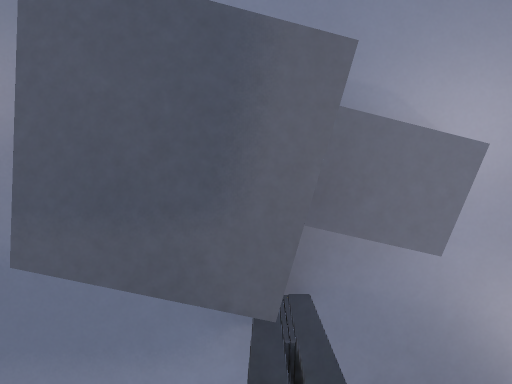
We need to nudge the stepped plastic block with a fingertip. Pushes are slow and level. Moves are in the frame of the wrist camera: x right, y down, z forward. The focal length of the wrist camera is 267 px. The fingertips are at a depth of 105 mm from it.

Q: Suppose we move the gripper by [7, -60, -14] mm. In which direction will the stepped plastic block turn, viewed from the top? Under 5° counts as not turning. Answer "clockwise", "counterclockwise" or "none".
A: counterclockwise

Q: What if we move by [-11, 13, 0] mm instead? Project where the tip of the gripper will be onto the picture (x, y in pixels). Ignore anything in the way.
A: [254, 352]

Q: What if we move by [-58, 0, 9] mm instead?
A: [145, 308]

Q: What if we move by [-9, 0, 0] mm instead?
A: [258, 319]
